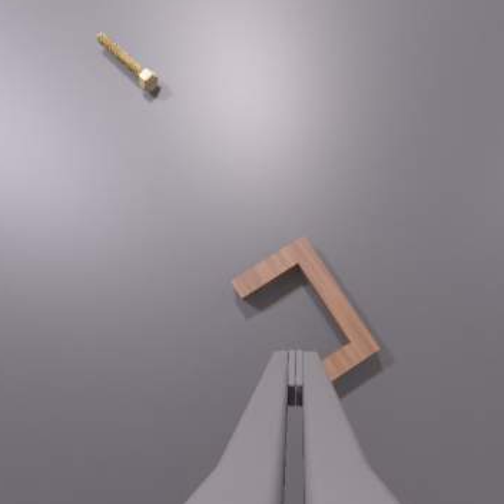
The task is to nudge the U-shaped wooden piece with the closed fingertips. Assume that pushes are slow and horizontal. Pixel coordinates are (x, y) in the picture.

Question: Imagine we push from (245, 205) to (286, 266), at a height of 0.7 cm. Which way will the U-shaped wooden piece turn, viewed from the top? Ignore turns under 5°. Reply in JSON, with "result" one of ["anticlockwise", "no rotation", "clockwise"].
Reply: {"result": "no rotation"}
